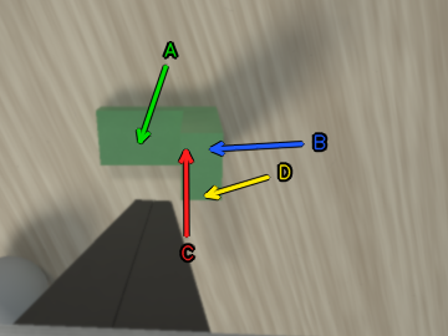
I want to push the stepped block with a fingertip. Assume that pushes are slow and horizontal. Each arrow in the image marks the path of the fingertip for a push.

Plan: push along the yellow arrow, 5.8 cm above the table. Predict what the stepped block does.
It slides, and turns clockwise by about 15° (seen from above).
